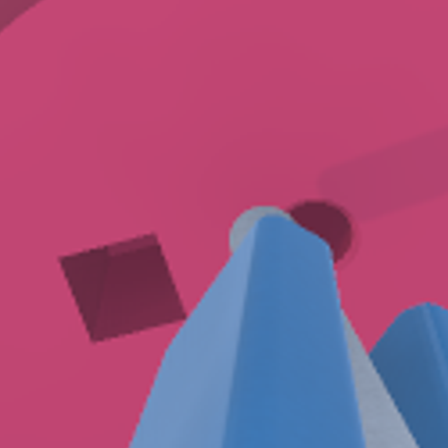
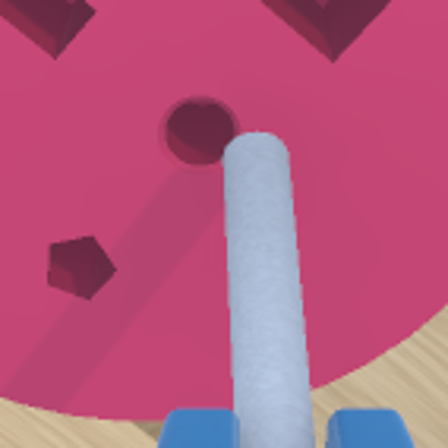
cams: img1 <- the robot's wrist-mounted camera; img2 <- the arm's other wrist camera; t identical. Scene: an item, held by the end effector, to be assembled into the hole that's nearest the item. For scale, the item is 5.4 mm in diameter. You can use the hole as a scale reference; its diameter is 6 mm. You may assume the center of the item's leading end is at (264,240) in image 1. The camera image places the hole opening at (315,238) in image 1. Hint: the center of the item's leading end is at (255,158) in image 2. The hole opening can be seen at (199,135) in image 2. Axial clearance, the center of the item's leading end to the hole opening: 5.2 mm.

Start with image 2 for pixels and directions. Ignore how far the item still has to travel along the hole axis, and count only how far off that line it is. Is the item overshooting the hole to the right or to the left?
right
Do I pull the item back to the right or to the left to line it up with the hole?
left
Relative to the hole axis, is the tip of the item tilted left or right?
left
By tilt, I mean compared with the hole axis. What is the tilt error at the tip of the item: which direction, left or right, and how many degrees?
Left, 2°
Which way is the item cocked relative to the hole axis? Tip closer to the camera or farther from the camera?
closer
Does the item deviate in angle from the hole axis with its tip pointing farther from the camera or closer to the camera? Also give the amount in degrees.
16° closer
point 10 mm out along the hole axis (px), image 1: (315,297)
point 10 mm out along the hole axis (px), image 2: (197,180)
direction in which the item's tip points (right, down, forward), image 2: [-0.03, -0.67, 0.74]
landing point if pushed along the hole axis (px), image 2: (254,135)
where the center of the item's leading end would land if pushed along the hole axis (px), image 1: (265,210)
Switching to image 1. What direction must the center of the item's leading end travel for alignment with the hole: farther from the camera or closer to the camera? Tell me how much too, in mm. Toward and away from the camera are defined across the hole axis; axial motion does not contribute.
2 mm farther
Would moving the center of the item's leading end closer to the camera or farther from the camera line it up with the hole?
farther
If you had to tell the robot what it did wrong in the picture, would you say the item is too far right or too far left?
I'd say it's too far left.
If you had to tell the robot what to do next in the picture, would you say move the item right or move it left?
I'd say move it right.
